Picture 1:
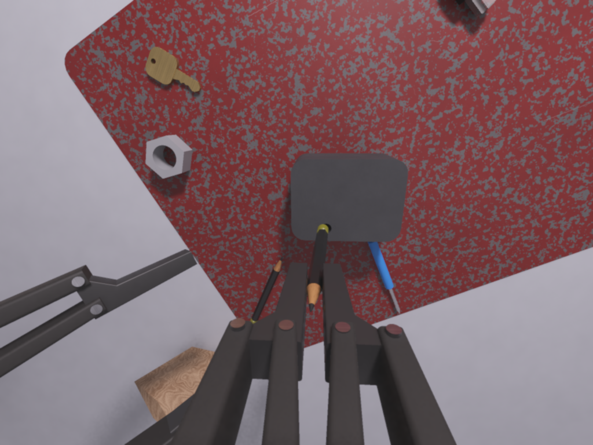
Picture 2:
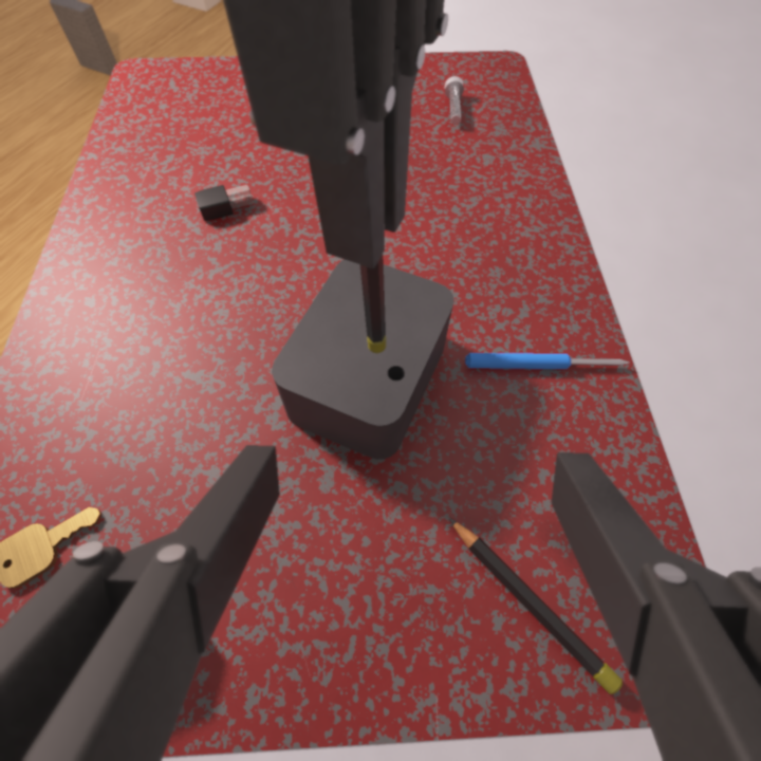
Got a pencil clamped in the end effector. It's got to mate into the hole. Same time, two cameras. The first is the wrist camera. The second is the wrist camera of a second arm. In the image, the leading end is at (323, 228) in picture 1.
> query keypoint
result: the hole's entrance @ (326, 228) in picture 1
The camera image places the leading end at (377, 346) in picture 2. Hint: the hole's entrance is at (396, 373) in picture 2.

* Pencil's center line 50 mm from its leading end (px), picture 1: (318, 261)
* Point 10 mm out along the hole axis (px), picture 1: (326, 233)
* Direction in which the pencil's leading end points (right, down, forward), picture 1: [0.14, -0.33, 0.93]
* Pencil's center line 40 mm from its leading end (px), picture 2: (373, 289)
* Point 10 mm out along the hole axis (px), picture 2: (396, 361)
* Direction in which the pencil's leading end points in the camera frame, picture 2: [0.03, 0.44, 0.90]
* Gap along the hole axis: 21.7 mm
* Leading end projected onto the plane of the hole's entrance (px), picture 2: (377, 372)
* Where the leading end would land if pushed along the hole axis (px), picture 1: (322, 218)

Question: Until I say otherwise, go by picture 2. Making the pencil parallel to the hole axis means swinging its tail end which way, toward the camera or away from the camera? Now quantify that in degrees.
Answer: Away, 4 degrees

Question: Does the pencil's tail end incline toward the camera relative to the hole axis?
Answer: Yes

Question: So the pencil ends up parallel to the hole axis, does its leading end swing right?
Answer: No

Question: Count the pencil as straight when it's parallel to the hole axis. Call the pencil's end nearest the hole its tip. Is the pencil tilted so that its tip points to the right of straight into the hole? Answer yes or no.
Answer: yes

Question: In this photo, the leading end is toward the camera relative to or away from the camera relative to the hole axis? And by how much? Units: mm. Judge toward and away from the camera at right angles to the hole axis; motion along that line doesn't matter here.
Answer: Away, 0.1 mm

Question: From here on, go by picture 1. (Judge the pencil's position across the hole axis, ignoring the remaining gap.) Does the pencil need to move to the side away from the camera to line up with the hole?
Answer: Yes

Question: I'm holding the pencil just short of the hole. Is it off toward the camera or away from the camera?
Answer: It's off toward the camera.
